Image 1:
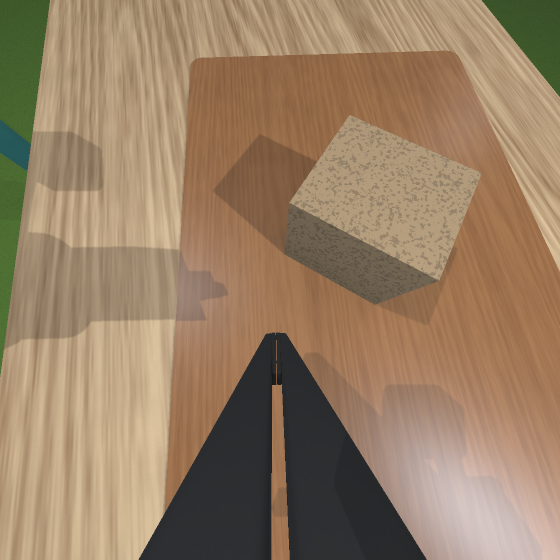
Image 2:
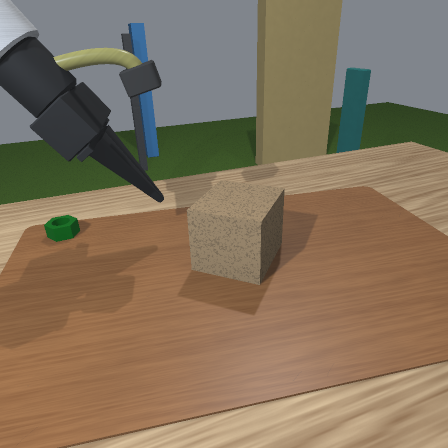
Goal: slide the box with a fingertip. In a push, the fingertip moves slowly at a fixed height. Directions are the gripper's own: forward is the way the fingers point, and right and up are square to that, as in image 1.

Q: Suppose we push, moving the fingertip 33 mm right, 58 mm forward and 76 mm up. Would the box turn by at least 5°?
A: Yes.
